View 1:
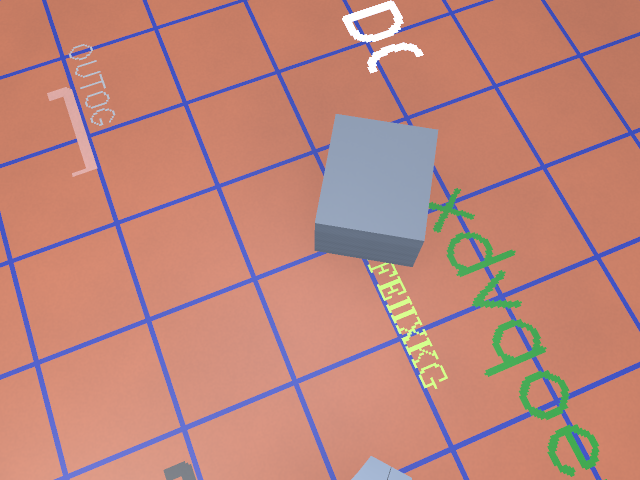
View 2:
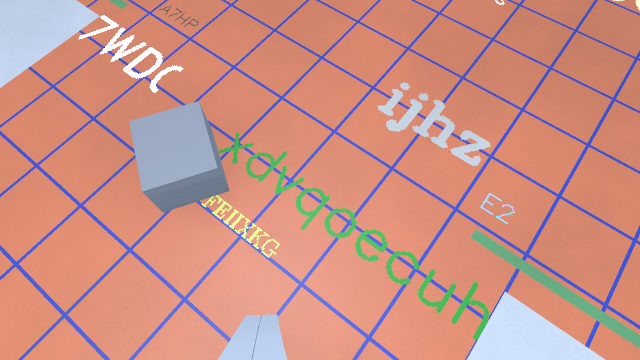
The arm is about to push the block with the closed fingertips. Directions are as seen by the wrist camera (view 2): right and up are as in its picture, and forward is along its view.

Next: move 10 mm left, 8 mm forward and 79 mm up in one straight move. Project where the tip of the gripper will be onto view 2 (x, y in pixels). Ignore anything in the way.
[240, 102]

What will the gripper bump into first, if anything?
Nothing
